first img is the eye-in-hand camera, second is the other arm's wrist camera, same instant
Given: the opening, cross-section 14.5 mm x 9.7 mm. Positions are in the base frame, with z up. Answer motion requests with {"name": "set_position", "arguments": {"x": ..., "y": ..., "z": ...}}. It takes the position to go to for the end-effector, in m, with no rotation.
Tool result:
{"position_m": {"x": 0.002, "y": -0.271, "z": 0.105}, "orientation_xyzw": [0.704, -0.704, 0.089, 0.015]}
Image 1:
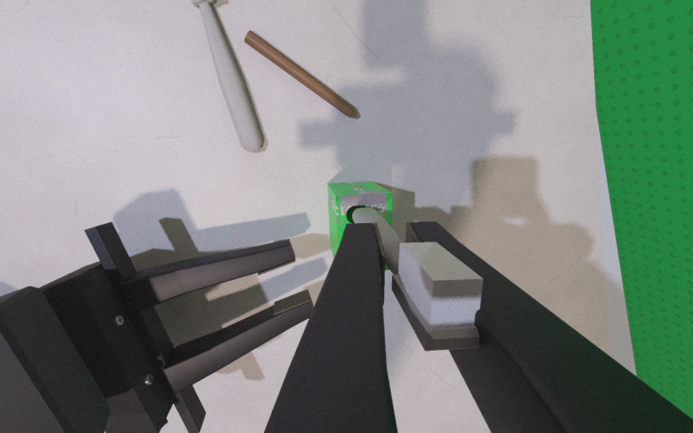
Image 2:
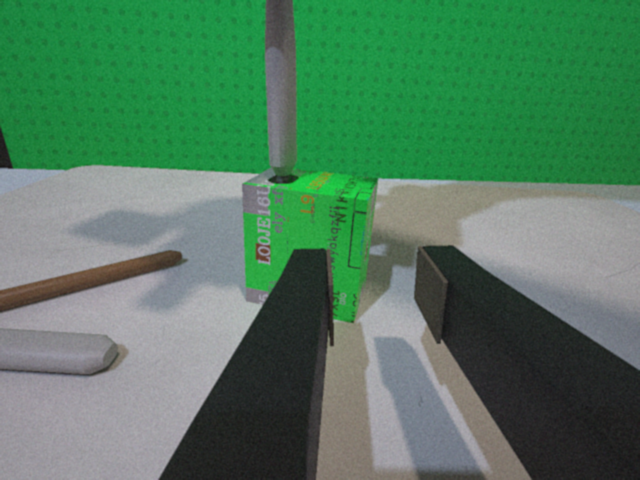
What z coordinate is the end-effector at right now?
0.105
